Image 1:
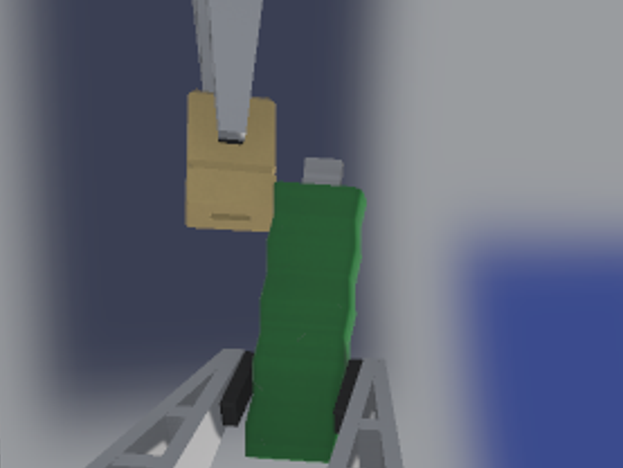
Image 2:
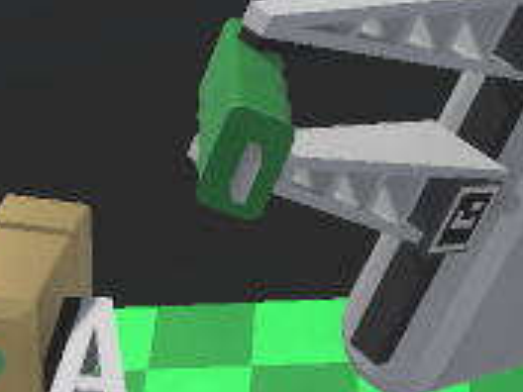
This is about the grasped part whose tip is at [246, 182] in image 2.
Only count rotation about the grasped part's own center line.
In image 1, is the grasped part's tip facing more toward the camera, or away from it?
away
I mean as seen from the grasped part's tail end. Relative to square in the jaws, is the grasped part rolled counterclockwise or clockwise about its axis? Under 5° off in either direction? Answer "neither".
neither
